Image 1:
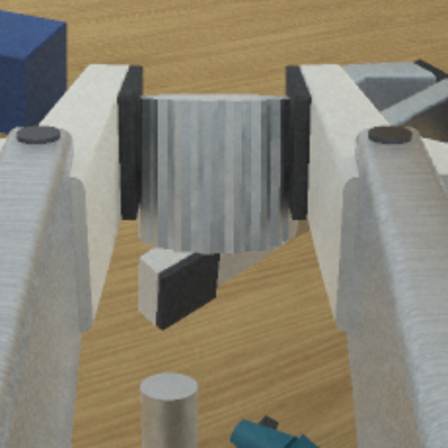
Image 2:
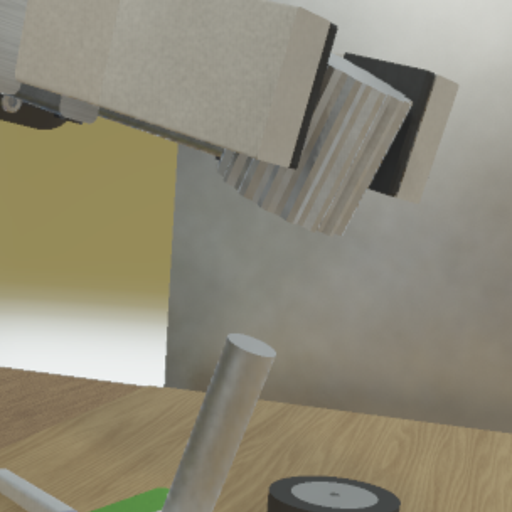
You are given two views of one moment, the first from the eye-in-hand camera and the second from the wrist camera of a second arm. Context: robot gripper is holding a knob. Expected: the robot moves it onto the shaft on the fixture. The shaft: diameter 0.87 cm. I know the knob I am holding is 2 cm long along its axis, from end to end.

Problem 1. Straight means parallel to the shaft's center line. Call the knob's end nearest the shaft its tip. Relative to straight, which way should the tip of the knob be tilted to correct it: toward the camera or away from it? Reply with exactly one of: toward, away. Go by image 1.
away
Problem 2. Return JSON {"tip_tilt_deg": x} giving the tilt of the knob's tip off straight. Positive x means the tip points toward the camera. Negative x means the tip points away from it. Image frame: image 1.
{"tip_tilt_deg": 7}
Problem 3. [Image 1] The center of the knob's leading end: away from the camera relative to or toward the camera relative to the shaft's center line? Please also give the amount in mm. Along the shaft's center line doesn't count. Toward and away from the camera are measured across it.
0 mm
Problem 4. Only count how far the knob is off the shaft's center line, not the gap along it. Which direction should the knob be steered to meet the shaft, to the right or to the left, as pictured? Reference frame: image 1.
It should be steered to the left.
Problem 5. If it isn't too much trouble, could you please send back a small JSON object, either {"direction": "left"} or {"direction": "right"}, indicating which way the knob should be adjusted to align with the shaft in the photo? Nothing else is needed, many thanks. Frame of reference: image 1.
{"direction": "left"}
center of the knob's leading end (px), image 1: (213, 237)
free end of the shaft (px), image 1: (168, 386)
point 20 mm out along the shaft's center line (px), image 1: (166, 265)
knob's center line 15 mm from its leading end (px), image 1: (214, 133)
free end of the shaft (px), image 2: (252, 344)
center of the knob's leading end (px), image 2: (281, 199)
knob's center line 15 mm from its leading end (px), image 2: (328, 102)
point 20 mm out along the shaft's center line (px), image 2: (297, 230)
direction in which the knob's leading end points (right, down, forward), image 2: [-0.43, 0.77, 0.48]
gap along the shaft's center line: 24 mm
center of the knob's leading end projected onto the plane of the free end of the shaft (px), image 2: (225, 345)
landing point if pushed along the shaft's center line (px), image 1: (213, 384)
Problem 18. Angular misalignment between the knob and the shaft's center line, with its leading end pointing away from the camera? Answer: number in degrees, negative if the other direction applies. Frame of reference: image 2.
5
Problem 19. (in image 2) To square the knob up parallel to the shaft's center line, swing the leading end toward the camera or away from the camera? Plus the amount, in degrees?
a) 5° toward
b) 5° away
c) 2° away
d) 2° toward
a
